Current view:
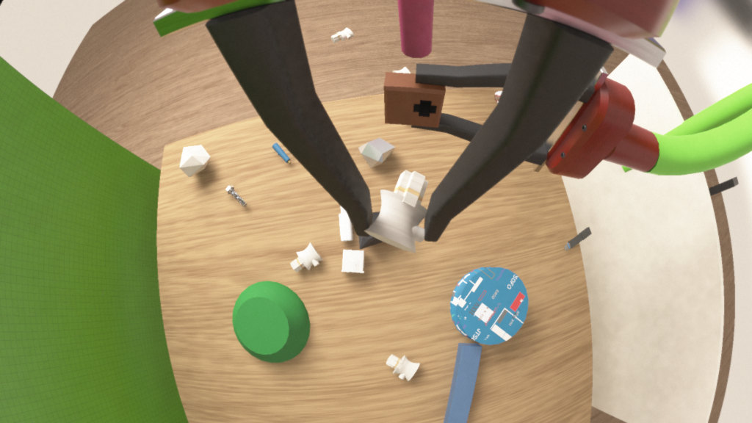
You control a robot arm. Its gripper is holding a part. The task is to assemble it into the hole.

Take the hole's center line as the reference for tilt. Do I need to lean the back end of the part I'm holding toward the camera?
Yes.
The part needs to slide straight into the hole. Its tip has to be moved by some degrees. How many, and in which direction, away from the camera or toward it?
6 degrees, away from the camera.
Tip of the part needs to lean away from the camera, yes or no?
Yes
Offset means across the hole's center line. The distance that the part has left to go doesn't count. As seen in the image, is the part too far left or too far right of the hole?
Too far left
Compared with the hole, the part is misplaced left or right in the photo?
Left
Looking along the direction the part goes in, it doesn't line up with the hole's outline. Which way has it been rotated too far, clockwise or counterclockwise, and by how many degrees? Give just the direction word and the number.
clockwise 21
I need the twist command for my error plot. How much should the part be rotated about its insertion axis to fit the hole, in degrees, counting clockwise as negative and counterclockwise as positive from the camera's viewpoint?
21°
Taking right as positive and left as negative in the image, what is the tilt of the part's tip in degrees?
16°
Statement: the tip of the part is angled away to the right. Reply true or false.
true
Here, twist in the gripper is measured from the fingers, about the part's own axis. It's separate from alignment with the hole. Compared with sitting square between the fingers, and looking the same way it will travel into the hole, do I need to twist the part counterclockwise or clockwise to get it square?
counterclockwise
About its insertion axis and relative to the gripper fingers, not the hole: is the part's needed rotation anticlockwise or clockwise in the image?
anticlockwise
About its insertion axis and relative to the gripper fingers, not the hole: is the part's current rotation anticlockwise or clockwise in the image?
clockwise
